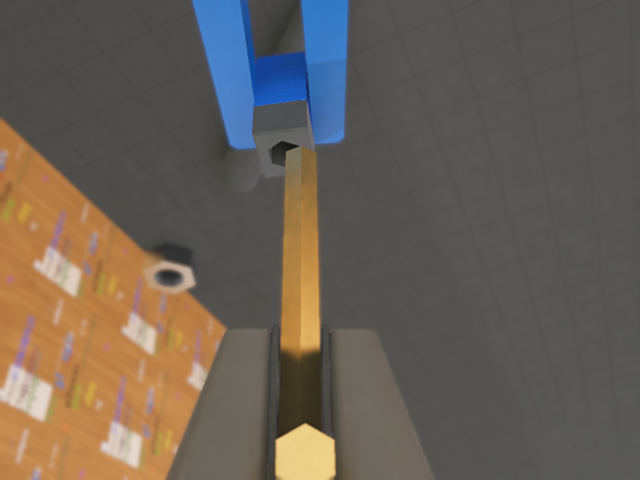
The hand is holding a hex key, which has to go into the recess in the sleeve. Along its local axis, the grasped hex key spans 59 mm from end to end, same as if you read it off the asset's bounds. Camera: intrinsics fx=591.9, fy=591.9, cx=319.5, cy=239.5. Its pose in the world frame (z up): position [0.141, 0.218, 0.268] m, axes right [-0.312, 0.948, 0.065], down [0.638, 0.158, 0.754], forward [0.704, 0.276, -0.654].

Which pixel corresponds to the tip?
[300, 156]
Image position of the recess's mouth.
[285, 154]
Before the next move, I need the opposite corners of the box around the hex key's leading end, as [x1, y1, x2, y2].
[285, 145, 316, 168]
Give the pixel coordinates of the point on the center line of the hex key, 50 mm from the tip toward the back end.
[299, 457]
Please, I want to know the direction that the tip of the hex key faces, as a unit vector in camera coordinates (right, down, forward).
[-0.02, -0.81, 0.59]
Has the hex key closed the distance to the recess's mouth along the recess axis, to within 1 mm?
no
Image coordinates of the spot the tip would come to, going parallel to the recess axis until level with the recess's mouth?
[300, 139]
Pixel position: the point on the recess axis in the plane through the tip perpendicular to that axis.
[285, 171]
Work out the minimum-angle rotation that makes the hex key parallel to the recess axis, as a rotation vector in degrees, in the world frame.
[0, -5, 0]
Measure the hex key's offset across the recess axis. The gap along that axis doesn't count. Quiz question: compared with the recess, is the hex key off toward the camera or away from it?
Toward it
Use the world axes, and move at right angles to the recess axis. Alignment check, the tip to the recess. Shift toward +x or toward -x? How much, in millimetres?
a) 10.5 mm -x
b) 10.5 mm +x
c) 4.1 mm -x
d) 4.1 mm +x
d
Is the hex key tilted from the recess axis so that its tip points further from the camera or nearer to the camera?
nearer
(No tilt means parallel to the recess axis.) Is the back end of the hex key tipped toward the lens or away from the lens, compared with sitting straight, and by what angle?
Away from the lens, 4°
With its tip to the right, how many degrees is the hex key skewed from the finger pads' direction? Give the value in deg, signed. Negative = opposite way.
0
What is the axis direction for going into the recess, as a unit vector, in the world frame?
[-0.01, 0.03, -1.00]
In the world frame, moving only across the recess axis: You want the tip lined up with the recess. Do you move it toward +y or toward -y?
-y
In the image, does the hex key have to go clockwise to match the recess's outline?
No.
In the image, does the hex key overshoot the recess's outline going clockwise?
Yes.
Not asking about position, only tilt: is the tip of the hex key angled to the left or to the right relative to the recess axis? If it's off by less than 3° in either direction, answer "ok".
ok
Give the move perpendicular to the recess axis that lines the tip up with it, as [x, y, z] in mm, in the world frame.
[4.1, -1.7, -0.1]
